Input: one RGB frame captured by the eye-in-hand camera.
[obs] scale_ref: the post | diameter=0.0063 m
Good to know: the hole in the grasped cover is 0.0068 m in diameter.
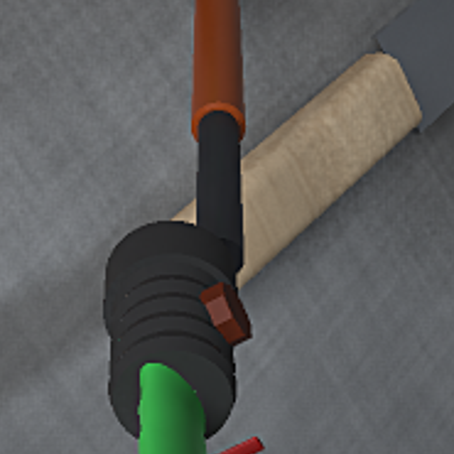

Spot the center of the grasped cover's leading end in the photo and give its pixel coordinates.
(170, 276)
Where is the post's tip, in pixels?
(219, 259)
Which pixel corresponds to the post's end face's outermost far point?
(219, 280)
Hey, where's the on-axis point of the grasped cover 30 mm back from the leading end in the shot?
(173, 429)
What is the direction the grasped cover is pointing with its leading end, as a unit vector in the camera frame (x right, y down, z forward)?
[0.00, -0.39, 0.92]
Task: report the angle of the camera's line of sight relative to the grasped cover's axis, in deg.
33°
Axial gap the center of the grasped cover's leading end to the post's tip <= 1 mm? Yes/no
No
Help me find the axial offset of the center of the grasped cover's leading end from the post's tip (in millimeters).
3.2 mm
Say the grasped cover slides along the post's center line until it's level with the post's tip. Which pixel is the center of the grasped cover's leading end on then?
(171, 262)
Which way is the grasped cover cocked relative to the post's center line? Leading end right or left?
Left
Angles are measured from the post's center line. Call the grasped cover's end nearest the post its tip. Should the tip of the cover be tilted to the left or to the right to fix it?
The tip should be tilted to the right.
